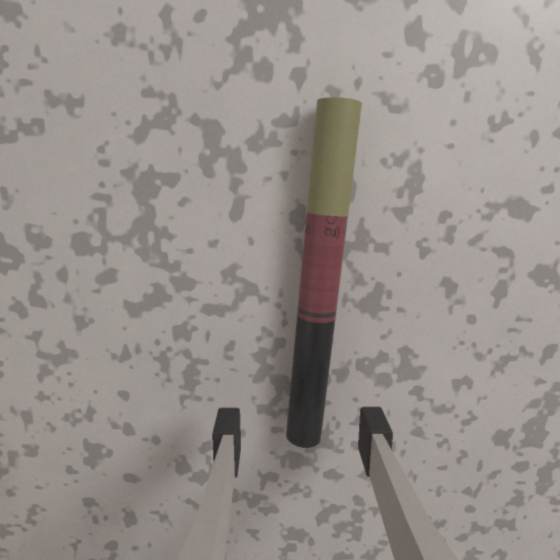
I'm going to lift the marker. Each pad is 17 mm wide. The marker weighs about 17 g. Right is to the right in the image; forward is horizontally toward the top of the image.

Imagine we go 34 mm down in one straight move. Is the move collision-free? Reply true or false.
false
